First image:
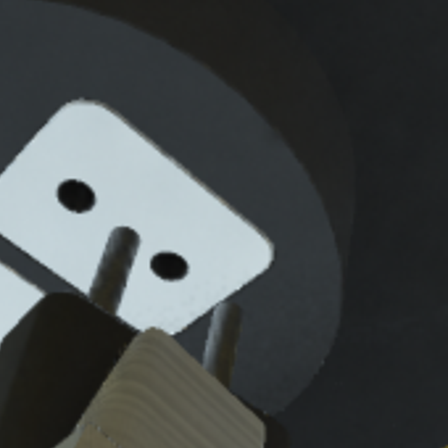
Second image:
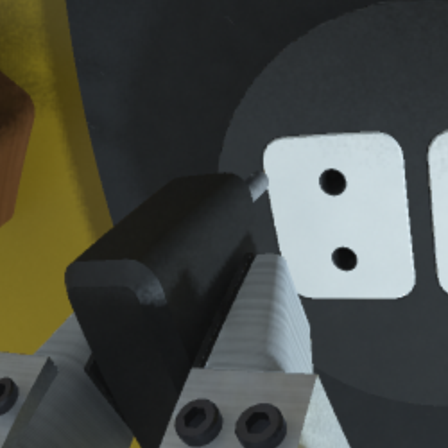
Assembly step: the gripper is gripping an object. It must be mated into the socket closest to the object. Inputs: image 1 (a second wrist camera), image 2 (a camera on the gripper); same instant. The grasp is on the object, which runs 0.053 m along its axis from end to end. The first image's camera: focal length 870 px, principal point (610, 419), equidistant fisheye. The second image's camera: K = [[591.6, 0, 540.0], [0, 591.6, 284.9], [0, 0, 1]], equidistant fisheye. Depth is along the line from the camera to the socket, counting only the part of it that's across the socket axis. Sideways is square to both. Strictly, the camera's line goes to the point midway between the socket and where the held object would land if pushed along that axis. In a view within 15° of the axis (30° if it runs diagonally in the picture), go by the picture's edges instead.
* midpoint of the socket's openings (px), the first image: (123, 232)
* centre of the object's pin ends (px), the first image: (179, 273)
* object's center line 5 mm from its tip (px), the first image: (171, 300)
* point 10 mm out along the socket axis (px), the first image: (106, 279)
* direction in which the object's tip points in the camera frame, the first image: [-0.12, -0.81, 0.58]
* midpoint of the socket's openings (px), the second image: (338, 221)
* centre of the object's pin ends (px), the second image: (269, 222)
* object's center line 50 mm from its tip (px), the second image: (149, 375)
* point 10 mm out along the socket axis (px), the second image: (325, 242)
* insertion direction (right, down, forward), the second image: [-0.01, -0.52, 0.86]
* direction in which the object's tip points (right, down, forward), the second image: [-0.01, -0.52, 0.86]
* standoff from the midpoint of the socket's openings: 12 mm
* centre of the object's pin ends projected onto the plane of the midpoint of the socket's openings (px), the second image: (289, 199)
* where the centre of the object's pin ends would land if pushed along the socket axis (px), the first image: (196, 216)
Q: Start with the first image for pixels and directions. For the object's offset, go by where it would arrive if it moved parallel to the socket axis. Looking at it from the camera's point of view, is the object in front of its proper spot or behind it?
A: front
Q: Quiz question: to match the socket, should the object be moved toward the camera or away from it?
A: Away from it
